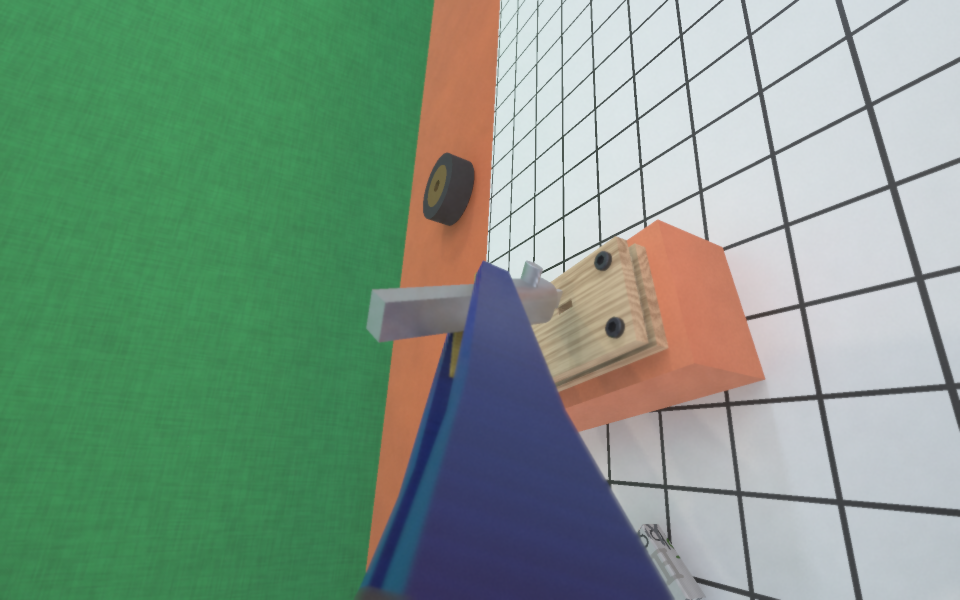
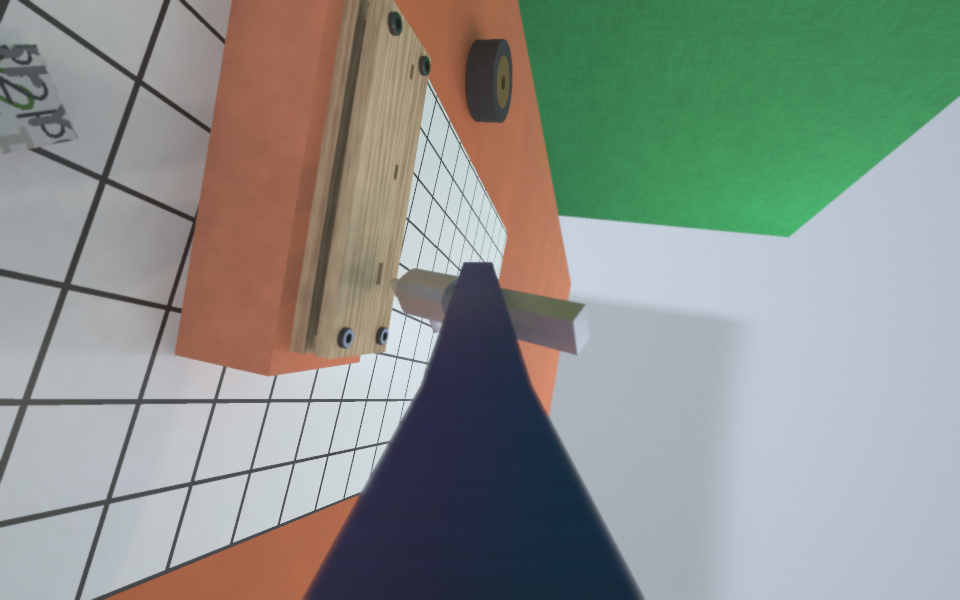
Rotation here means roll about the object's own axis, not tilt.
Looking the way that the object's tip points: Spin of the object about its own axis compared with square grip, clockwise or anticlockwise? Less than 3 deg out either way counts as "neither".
Anticlockwise
